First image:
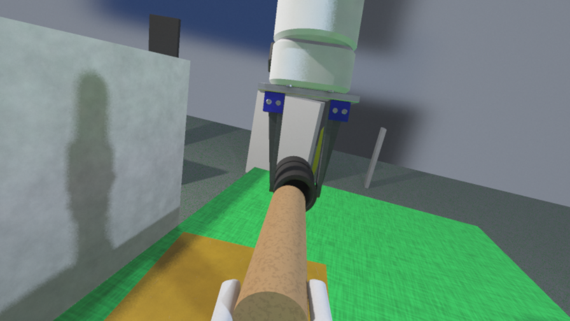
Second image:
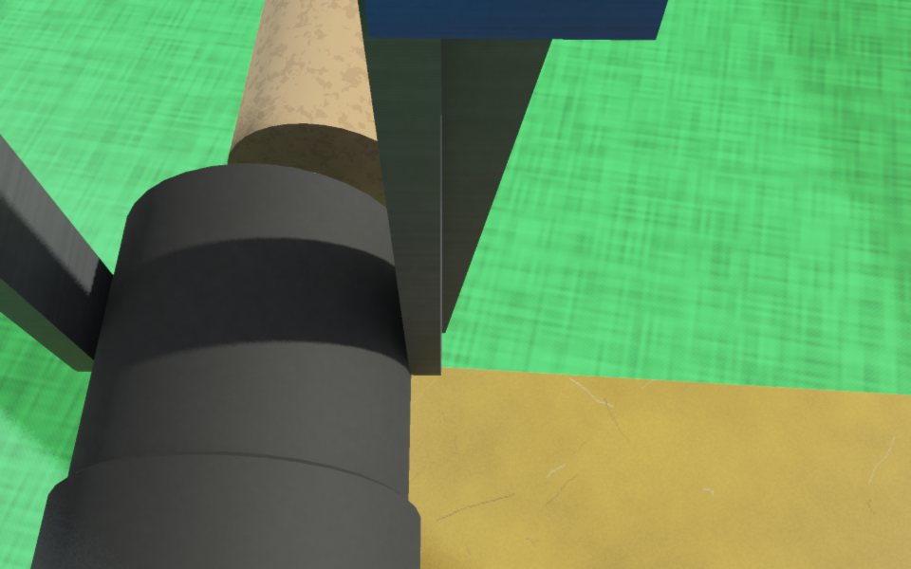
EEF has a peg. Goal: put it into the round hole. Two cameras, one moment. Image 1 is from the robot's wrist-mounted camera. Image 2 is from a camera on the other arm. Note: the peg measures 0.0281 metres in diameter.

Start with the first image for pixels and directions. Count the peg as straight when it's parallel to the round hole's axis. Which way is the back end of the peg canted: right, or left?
It's canted left.

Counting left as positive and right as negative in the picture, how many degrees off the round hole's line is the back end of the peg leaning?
4°

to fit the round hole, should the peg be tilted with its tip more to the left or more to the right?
left

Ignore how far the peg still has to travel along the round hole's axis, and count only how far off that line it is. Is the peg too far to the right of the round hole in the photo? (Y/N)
N

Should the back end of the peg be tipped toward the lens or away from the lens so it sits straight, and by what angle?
Away from the lens, 5°

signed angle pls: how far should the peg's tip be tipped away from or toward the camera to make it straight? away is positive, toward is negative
-5°

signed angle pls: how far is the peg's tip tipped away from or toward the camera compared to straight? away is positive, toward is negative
+5°
